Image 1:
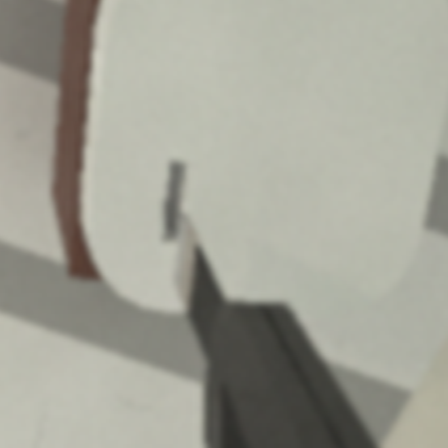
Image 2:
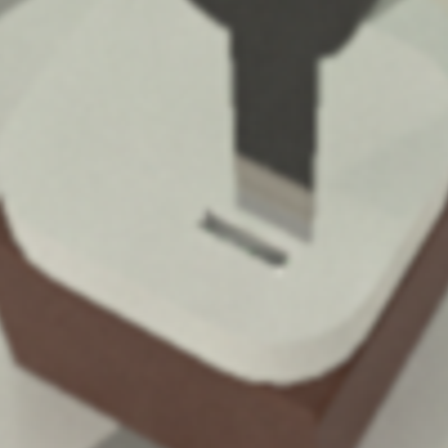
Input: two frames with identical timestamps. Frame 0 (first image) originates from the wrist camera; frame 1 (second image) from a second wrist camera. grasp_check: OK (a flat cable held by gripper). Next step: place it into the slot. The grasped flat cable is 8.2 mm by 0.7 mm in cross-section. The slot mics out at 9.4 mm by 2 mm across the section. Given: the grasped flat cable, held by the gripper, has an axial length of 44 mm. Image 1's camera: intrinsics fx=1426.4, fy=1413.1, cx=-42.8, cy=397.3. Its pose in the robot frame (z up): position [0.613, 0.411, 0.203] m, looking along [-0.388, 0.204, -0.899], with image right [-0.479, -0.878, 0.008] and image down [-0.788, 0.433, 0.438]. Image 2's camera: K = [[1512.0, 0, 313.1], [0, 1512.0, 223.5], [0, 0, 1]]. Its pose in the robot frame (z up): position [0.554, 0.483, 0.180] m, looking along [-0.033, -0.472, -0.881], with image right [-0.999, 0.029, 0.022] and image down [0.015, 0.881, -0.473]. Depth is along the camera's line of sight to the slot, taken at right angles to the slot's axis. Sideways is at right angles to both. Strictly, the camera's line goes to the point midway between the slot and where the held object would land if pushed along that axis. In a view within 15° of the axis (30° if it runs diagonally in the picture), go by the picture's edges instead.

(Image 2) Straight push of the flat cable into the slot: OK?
Not yet. Move the flat cable 2.9 mm to the left and 1.6 mm away from the viewer. Then push it straight in.
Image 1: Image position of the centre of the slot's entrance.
(174, 202)
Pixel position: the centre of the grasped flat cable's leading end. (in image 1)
(180, 248)
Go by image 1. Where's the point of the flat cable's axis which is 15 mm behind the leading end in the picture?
(201, 298)
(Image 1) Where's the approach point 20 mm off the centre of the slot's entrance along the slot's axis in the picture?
(202, 263)
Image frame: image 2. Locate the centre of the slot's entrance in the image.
(245, 239)
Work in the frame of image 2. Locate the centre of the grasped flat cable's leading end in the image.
(274, 223)
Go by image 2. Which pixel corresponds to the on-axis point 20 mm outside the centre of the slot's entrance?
(241, 133)
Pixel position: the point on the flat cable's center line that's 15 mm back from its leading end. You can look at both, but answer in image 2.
(274, 141)
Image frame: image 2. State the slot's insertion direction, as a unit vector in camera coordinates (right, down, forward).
[-0.02, 0.47, 0.88]
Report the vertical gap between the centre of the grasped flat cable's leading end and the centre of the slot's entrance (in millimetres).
6.2
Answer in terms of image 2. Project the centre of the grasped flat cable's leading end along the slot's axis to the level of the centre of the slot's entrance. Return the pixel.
(274, 253)
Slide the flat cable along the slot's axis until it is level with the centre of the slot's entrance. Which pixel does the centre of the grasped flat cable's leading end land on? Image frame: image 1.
(172, 229)
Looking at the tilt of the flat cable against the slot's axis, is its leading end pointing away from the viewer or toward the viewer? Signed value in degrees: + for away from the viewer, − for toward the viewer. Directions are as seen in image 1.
0
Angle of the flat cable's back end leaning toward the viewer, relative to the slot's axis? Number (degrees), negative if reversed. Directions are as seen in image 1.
0
